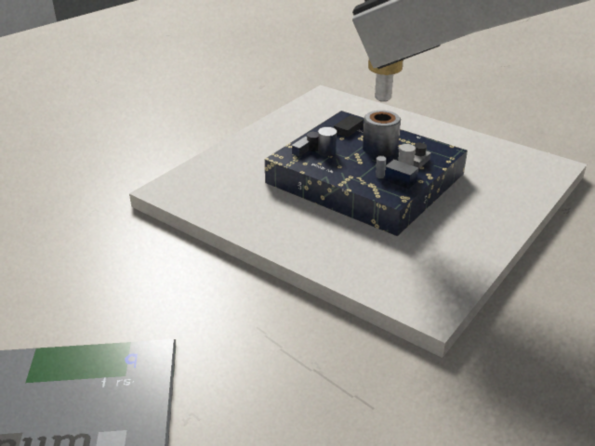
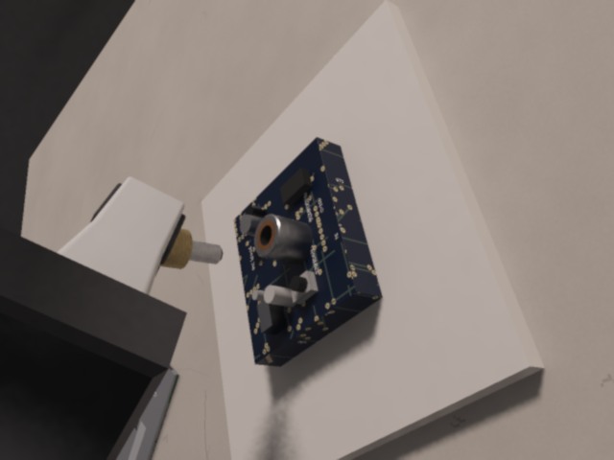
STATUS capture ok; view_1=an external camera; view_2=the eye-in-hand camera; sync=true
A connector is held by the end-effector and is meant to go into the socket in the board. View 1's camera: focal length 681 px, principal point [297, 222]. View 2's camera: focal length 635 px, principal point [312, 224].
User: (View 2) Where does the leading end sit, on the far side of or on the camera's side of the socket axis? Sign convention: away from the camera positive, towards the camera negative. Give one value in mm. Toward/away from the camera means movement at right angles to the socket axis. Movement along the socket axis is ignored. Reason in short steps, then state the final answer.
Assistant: View 2: leading end at [219, 255], socket at [266, 235]
View 1: leading end at [383, 99], socket at [382, 117]
Let g be the gap along the axis, d the offset away from view 2's camera, and s the offset downward in view 2
s ≈ 8.3 mm
In view 2 it looks 11.2 mm out along the axis: 0.84 g + 0.54 d - 0.01 s = 11.2
In view 1 it looks -0.3 mm across the axis (right is positive): -0.92 d + 0.4 s = -0.3
Solving: g = 10.9 mm, d = 3.9 mm
=> 3.9

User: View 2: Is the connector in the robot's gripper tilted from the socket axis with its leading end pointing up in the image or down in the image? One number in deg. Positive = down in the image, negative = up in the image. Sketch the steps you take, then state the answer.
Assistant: Leading end at [219, 255]
10 mm back along its center line: [186, 249]
If it were straight, that would be at [187, 248]
The difference has a component of 1.6 px down in the image
At about 3.72 px/mm, that's 1.6 / 3.72 = 0.4 mm
Its tail end leans asin(0.4 / 10) = 2° that way, so its leading end points up in the image
=> -2
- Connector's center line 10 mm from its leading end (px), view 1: [385, 70]
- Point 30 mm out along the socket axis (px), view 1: [389, 31]
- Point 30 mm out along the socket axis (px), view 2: [170, 212]
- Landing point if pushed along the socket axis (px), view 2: [252, 261]
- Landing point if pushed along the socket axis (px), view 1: [380, 129]

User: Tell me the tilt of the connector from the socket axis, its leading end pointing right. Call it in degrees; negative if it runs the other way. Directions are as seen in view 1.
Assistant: 0

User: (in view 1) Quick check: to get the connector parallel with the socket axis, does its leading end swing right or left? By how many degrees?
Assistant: 0 degrees

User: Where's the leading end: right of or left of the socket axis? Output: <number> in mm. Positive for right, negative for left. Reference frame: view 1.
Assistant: -0.3
